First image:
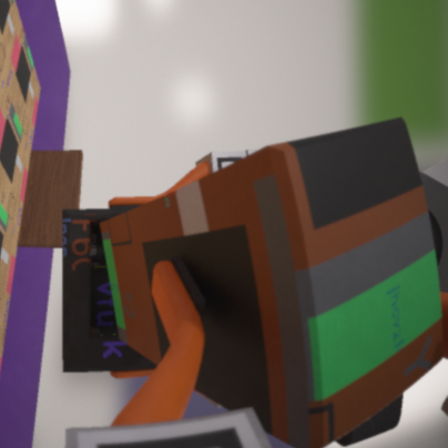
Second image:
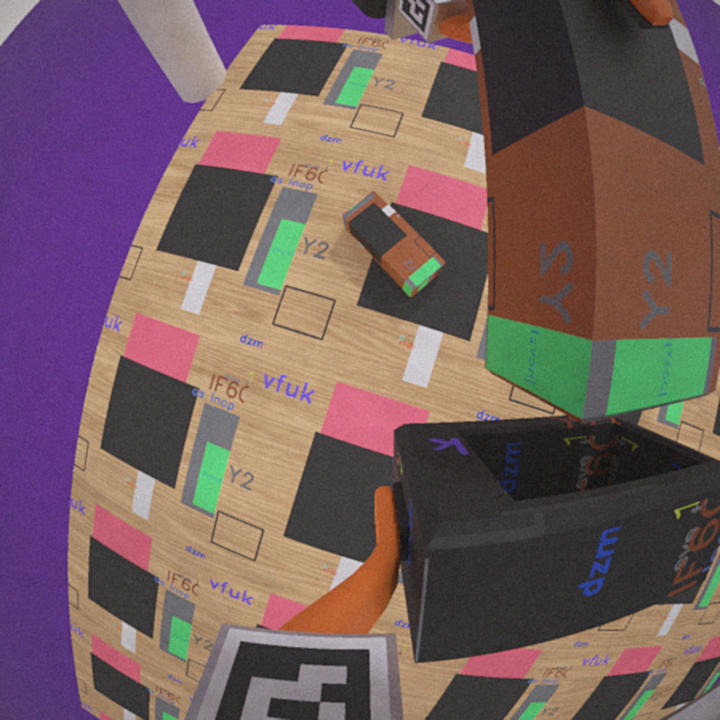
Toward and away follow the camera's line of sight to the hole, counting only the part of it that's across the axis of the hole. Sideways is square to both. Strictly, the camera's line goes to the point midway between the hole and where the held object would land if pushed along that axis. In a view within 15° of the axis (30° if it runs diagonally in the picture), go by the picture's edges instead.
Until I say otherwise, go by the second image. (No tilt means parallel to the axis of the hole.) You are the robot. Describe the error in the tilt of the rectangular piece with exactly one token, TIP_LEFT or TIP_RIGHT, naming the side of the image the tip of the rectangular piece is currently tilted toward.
TIP_LEFT

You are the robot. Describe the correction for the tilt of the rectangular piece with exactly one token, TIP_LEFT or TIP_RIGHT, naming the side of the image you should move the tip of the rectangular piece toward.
TIP_RIGHT

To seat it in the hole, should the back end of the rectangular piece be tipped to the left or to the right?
left

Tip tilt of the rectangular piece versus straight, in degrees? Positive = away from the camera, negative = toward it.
+5°

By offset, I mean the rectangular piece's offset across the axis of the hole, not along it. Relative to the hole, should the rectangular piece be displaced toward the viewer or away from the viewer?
Away from the viewer

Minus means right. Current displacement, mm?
-3.4 mm
